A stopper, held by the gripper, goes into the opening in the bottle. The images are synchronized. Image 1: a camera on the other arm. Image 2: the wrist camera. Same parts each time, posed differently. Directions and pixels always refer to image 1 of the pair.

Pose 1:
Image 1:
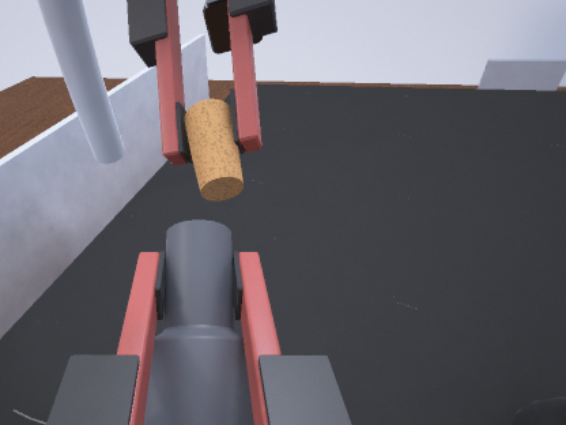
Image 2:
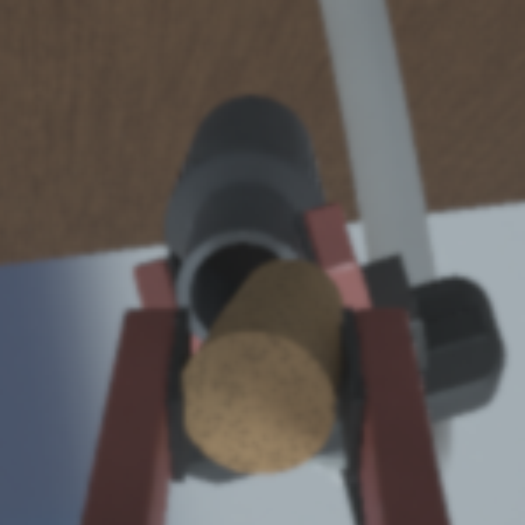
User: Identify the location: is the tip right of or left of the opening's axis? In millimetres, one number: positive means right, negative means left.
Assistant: 9.6
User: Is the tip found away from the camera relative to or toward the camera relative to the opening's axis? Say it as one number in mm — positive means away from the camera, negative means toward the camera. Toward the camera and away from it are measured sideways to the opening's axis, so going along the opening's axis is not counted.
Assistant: 1.9
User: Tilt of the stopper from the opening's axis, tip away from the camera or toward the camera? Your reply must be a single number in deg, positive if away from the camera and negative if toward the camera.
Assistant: -2
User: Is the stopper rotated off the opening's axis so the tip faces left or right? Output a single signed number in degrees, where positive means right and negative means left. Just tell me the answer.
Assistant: 9
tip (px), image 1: (222, 189)
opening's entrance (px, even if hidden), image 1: (198, 233)

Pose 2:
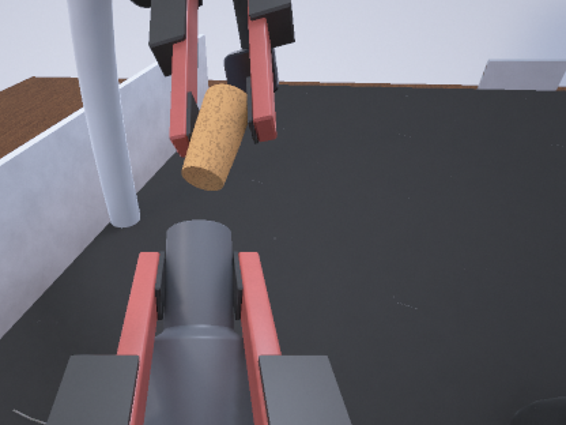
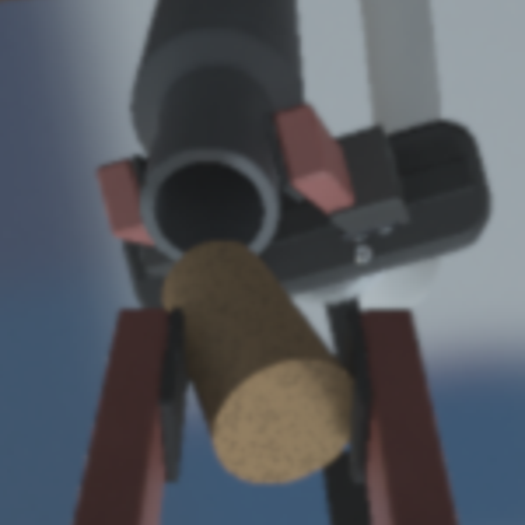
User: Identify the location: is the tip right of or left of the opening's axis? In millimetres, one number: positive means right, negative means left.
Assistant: 1.4
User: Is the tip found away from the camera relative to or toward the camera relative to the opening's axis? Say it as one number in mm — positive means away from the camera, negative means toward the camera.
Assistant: -2.3
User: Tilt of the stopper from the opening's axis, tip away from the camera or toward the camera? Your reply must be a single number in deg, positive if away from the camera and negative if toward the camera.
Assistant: 4
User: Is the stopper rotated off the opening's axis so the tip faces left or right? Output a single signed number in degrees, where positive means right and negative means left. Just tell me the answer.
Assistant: -18
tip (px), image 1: (202, 179)
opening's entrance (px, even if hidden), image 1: (198, 233)
